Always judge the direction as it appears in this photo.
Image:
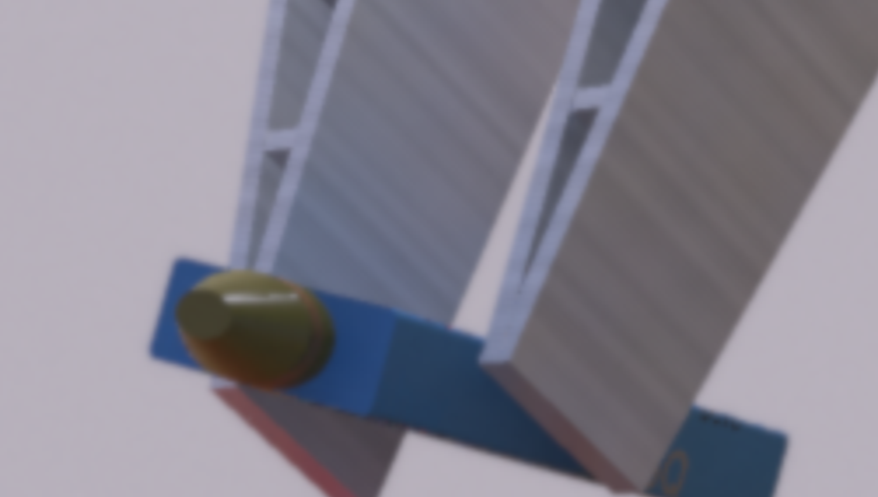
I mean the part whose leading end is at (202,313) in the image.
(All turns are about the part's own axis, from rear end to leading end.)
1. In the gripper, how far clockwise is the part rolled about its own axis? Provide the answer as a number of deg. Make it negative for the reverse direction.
15
